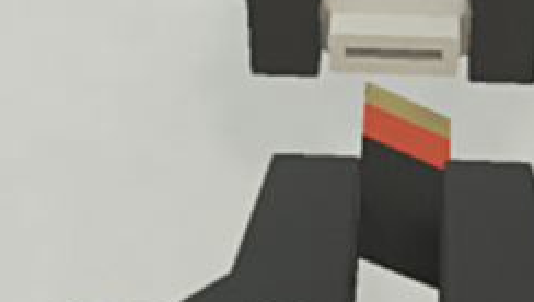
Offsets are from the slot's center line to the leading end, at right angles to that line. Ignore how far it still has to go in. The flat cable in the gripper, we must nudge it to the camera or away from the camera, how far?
Away from the camera, 1.4 mm.
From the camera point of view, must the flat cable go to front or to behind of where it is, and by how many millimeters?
To behind, 1.4 mm
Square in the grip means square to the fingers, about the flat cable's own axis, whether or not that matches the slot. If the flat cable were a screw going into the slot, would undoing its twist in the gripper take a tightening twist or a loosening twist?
It would take a loosening twist of 26.2 degrees.
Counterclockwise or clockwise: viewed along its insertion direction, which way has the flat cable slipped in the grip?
It has slipped clockwise in the grip.
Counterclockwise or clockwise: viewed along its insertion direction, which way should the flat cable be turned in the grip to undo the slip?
It should be turned counterclockwise in the grip.
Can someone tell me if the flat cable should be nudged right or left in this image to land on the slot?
It should be nudged left.
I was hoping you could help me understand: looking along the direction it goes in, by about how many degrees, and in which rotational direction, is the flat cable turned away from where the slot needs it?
26.2° clockwise
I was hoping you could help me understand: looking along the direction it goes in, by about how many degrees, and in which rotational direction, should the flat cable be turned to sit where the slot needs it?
26.2° counterclockwise
